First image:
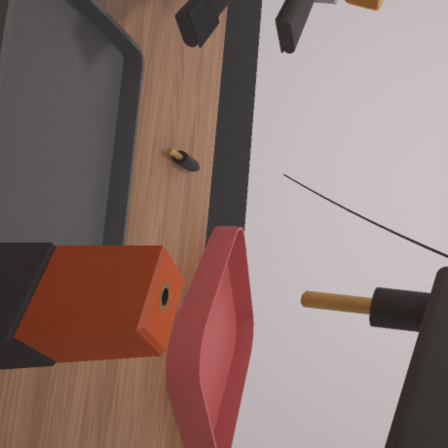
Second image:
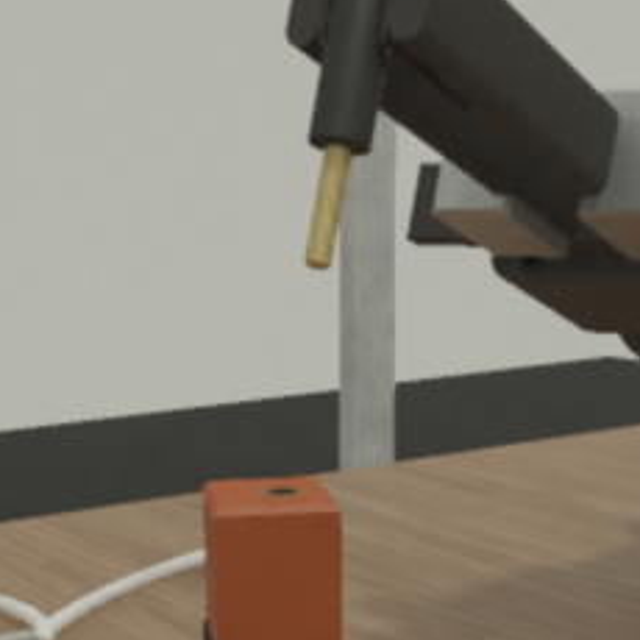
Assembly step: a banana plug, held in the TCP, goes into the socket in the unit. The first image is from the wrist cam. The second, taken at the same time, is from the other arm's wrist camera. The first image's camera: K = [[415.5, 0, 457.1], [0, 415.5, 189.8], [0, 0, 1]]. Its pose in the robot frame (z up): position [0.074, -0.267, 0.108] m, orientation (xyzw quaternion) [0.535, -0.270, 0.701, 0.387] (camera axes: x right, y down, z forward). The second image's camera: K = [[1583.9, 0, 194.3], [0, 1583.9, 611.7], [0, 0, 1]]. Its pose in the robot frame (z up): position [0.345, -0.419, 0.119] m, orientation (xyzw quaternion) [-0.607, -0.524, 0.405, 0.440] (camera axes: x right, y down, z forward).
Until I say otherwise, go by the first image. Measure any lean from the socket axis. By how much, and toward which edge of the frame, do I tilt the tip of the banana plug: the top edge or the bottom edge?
8° toward the bottom edge

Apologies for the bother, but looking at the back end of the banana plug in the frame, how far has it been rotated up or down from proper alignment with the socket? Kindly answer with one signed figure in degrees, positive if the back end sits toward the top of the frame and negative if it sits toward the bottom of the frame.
-8°

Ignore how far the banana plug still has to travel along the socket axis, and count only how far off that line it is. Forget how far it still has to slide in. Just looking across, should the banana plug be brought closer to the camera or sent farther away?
farther away

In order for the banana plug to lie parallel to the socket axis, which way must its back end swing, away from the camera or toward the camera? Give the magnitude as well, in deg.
away, 18°

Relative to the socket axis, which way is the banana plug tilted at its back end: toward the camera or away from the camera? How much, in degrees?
toward, 18°

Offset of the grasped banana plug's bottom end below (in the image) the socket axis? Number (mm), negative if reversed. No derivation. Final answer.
2
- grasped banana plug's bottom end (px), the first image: (303, 298)
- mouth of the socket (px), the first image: (164, 296)
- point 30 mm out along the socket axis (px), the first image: (296, 292)
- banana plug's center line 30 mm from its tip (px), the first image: (422, 312)
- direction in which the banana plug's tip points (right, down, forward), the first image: [-0.99, -0.10, 0.05]
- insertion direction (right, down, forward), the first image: [-0.96, -0.03, -0.28]
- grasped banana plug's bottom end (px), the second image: (316, 268)
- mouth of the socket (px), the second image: (281, 491)
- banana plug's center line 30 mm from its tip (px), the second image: (353, 64)
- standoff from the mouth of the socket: 32 mm
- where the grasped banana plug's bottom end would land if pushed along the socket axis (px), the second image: (318, 484)
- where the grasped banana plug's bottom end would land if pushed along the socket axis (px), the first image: (151, 304)

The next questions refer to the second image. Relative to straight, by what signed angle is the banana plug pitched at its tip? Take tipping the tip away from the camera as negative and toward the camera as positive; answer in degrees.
+16°

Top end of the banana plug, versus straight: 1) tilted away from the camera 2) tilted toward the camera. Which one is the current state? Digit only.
1
